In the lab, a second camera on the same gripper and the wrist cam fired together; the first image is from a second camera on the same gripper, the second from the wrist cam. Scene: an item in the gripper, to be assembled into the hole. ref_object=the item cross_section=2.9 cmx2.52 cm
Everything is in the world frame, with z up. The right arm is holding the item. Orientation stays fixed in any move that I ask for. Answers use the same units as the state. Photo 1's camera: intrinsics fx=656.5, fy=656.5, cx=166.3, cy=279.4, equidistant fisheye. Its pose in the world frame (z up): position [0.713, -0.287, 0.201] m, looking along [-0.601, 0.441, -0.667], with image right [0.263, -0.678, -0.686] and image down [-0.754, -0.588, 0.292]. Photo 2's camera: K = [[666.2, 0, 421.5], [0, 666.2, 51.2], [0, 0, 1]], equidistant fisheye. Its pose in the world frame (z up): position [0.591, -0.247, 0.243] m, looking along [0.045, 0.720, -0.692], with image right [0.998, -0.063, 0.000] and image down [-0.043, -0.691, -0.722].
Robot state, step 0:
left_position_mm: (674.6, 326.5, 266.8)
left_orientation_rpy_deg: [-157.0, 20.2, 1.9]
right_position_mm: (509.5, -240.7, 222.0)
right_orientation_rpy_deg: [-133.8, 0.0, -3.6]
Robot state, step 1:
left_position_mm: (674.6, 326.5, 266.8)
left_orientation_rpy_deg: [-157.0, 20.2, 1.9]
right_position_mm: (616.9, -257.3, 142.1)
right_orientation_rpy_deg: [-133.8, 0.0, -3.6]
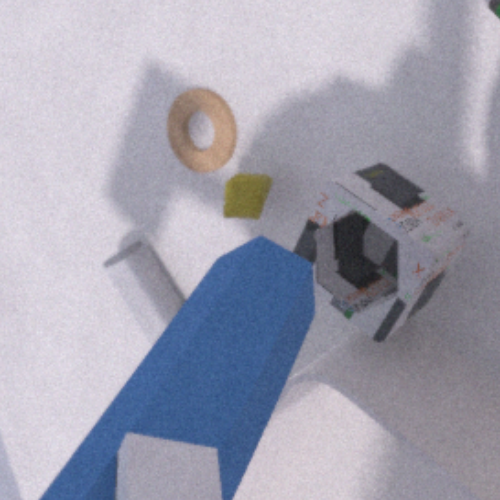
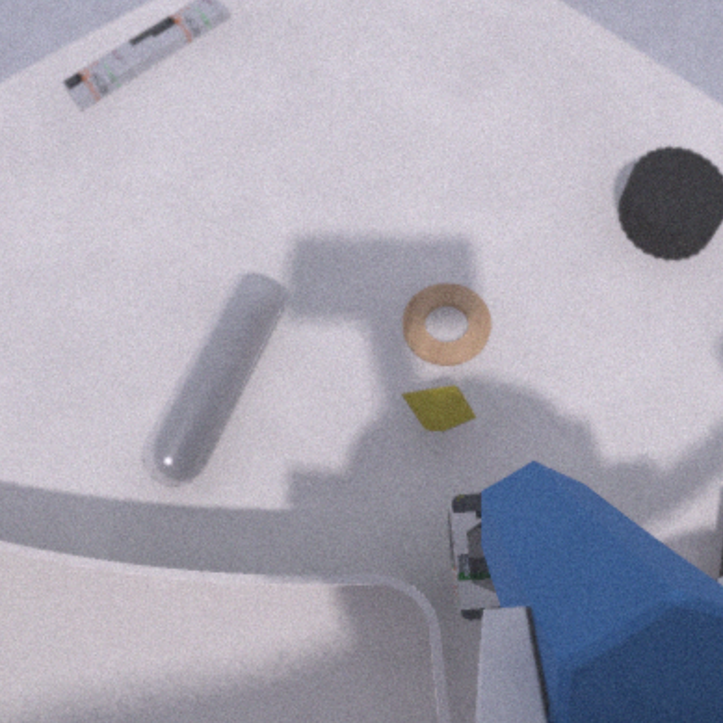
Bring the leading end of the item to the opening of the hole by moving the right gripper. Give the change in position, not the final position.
(0.1, -7.7, -35.5)
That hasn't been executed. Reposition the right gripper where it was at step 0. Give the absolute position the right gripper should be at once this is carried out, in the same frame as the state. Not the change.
(509.5, -240.7, 222.0)
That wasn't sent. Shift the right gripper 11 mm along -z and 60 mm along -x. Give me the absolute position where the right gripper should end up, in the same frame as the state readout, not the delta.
(556.9, -257.3, 131.1)
